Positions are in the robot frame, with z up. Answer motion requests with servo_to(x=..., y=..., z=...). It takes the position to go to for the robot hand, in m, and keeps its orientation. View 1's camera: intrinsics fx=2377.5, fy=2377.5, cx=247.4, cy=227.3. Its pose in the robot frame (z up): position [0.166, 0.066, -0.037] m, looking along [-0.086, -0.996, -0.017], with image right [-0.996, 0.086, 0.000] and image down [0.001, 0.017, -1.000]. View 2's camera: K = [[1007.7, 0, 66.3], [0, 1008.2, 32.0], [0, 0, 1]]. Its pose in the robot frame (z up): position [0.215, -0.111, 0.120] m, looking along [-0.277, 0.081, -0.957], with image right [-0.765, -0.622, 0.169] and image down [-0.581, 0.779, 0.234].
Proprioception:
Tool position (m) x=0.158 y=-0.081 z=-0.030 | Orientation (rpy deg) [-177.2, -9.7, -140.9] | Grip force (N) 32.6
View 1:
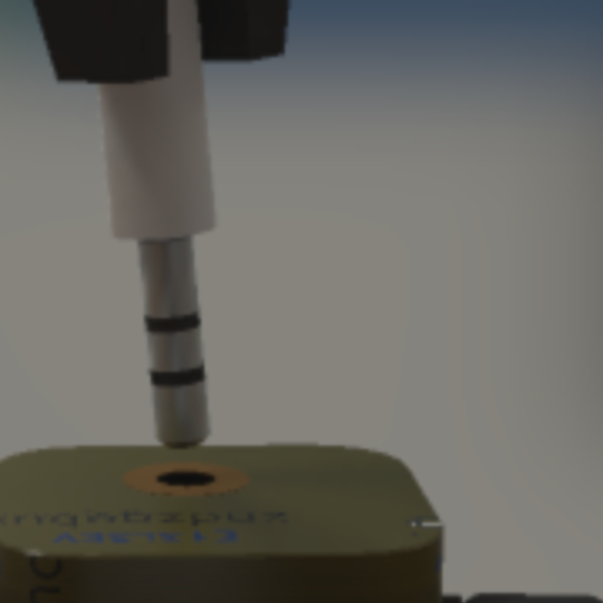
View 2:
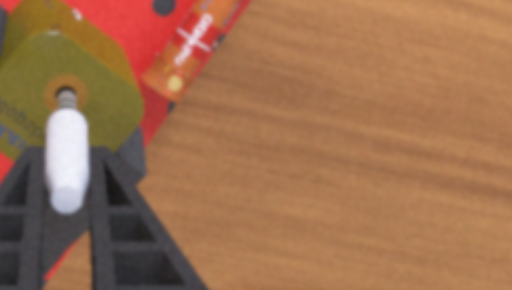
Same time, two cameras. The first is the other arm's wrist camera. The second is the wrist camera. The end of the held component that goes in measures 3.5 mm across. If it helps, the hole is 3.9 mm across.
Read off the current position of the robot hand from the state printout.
x=0.158 y=-0.081 z=-0.030
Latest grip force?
32.6 N
